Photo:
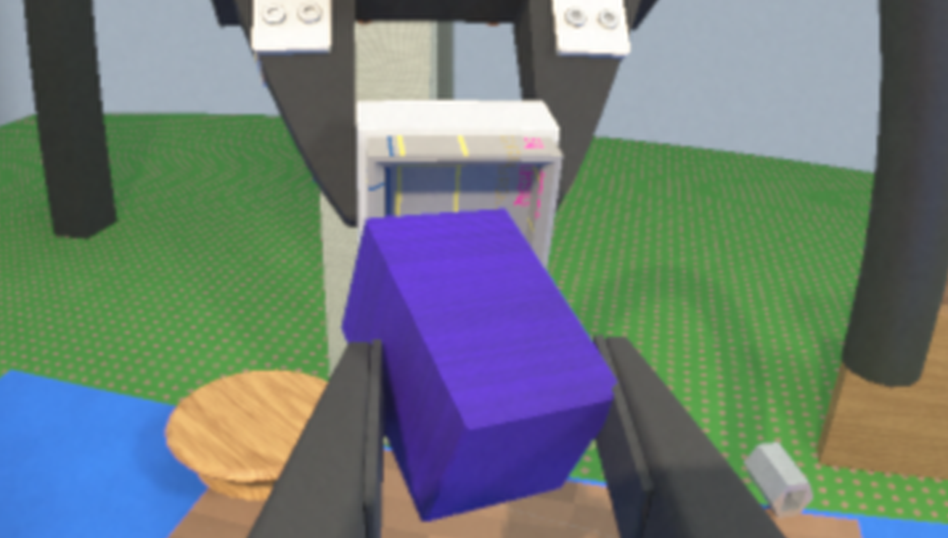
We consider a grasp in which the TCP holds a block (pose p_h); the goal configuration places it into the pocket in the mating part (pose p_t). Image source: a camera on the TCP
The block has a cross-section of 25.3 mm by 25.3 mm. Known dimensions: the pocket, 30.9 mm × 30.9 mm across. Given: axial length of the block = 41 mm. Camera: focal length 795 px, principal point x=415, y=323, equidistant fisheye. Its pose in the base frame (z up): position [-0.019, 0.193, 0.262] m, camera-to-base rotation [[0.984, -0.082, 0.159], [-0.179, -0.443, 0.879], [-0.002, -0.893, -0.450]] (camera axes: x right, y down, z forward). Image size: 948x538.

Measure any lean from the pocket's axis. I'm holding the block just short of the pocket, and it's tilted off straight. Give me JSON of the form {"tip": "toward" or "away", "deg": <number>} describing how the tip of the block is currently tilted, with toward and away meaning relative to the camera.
{"tip": "toward", "deg": 16}
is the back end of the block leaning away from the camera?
yes
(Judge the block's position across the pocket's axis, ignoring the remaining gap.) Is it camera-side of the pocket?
Yes.
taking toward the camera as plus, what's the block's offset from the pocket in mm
+9.6 mm
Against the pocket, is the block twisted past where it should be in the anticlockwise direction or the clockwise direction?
clockwise
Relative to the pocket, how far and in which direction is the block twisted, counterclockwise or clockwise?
It's twisted 9° clockwise.
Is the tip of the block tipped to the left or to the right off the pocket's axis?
Left
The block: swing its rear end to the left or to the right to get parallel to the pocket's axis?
Left
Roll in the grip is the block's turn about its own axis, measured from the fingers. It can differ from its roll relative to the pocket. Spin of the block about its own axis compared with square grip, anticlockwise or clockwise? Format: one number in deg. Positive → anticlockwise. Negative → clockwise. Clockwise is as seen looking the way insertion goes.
-14
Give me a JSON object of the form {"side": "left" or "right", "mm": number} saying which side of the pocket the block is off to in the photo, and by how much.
{"side": "left", "mm": 8.6}
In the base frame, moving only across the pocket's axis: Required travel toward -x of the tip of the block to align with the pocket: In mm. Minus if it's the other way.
-10.5
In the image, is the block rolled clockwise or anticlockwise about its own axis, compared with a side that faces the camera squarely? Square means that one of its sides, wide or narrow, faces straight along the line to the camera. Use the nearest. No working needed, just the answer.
Clockwise
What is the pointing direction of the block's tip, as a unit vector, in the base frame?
[-0.19, 0.90, 0.38]
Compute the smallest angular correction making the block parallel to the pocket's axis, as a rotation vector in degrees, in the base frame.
[-12, 4, -16]
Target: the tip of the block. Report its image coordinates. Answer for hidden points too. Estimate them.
x=419, y=267
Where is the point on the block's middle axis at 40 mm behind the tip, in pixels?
x=518, y=457
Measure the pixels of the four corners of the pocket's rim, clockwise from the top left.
x=384, y=171, x=544, y=170, x=527, y=299, x=383, y=303
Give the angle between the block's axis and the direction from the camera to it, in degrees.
50°
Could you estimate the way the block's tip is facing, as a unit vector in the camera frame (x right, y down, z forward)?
[-0.35, -0.73, 0.59]
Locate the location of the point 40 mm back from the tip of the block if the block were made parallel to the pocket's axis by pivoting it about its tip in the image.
x=447, y=433
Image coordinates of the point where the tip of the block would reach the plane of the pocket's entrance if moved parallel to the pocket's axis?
x=409, y=207
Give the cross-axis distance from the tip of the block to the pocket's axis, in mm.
12.9 mm
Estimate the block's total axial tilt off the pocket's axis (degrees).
20°
